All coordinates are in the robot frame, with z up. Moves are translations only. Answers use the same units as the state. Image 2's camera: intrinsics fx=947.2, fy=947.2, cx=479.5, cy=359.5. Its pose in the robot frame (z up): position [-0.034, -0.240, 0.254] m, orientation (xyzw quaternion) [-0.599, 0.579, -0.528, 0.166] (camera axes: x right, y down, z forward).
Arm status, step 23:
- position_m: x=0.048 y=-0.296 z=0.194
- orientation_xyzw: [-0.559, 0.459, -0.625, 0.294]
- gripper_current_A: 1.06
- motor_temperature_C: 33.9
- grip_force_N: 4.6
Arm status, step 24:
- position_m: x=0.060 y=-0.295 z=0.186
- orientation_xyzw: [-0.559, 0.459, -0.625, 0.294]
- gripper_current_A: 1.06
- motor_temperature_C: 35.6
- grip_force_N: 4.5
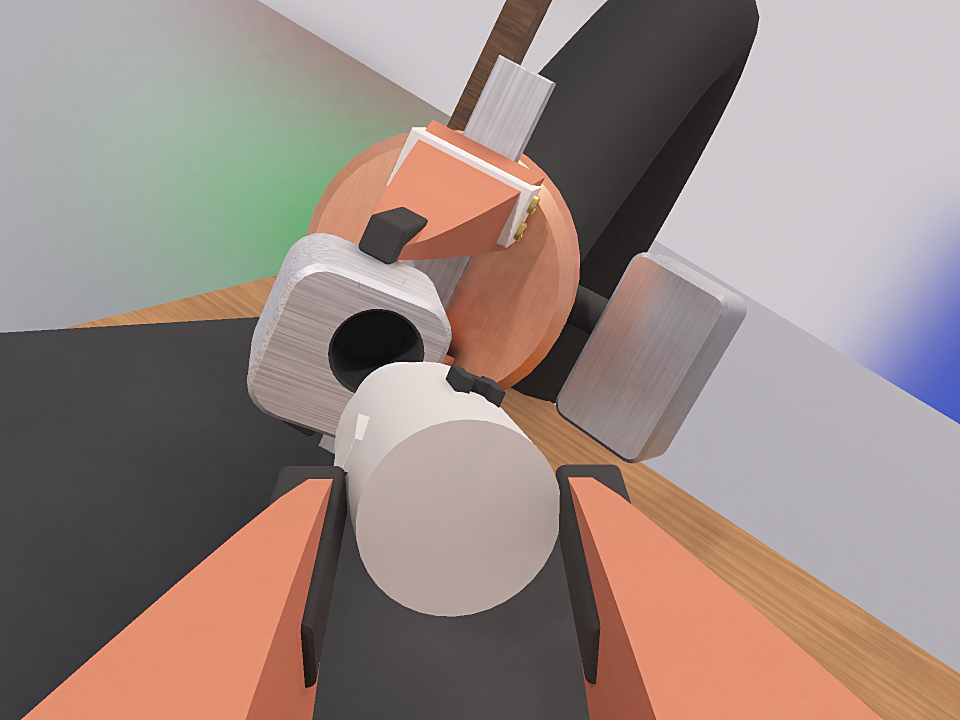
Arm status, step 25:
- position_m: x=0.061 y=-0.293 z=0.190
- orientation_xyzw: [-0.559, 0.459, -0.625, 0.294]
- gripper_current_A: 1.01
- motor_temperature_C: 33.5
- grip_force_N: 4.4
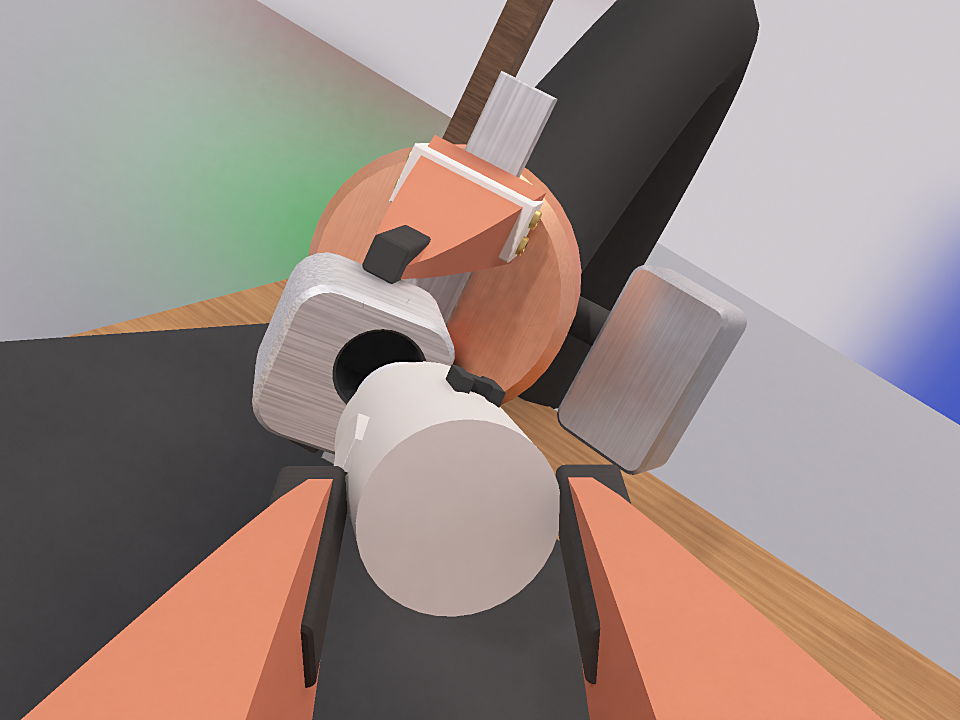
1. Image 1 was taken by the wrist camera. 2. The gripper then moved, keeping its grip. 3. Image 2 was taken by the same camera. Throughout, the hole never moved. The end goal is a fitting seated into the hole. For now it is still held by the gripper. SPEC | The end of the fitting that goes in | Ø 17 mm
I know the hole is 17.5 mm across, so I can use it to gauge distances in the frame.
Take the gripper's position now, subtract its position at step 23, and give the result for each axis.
x=0.013 y=0.003 z=-0.004
